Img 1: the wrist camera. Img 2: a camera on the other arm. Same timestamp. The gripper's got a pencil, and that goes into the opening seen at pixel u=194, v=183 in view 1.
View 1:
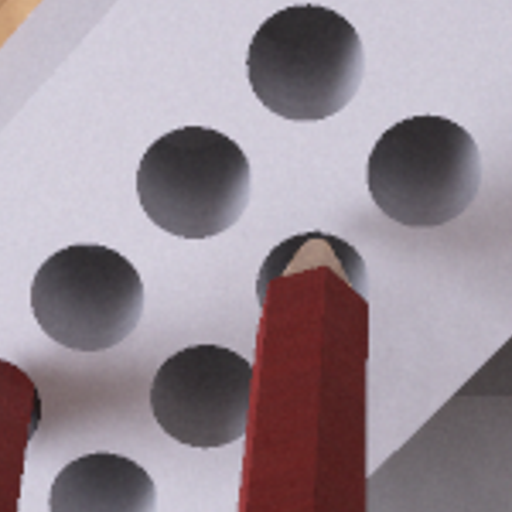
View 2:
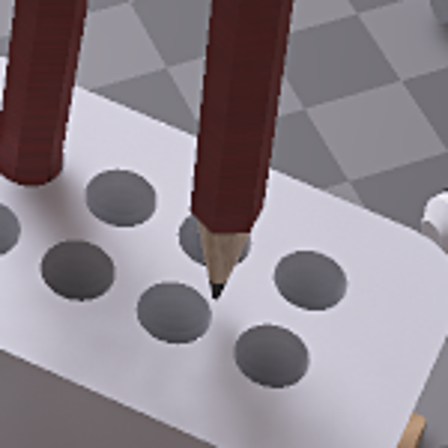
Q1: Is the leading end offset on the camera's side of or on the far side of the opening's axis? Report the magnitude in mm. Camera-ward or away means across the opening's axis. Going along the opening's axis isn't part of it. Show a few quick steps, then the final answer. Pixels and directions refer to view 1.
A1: View 1: leading end at (317, 234), opening at (194, 183)
View 2: leading end at (216, 297), opening at (215, 238)
Let g be the gap along the axis, d the offset away from view 1's camera, and s the offset to the right in view 1
s ≈ 10.5 mm
In view 1 it looks 4.9 mm out along the axis: 0.29 g + 0.95 d - 0.08 s = 4.9
In view 2 it looks -7.6 mm out along the axis: 0.63 g - 0.48 d - 0.61 s = -7.6
Solving: g = 2.2 mm, d = 5.4 mm
Final answer: 5.4 mm to the far side

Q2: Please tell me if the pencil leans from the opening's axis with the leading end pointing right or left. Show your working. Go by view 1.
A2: Leading end at (317, 234)
50 mm back along its center line: (301, 501)
If it were straight, that would be at (358, 457)
The difference has a component of 61.6 px left
At about 14.04 px/mm, that's 61.6 / 14.04 = 4.4 mm
Its rear end leans asin(4.4 / 50) = 5° that way, so its leading end points right
Final answer: Right

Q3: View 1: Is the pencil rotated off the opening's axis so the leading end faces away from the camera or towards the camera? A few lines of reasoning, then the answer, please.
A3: If it were straight, the pencil would be seen about 19° from end-on
It's seen about 22° from end-on
Its rear end leans 22 - 19 = 3° away from the camera, so its leading end points towards the camera
Final answer: Towards

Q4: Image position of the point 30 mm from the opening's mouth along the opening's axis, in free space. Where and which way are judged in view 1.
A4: (198, 296)

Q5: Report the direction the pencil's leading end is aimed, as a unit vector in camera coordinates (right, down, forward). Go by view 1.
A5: [0.04, -0.50, 0.87]

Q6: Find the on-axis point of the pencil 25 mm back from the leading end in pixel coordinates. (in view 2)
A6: (231, 173)

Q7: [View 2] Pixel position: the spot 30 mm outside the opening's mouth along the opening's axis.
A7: (254, 97)

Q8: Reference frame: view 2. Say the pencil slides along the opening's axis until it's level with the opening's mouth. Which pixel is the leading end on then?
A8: (213, 306)

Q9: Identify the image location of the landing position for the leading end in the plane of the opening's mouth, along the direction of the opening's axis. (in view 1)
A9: (316, 227)

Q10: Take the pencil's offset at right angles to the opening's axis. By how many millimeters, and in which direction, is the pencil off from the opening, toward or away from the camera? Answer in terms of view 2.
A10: 11.6 mm toward the camera

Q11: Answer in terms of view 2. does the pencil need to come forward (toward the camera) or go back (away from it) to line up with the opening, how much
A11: back, 11.6 mm
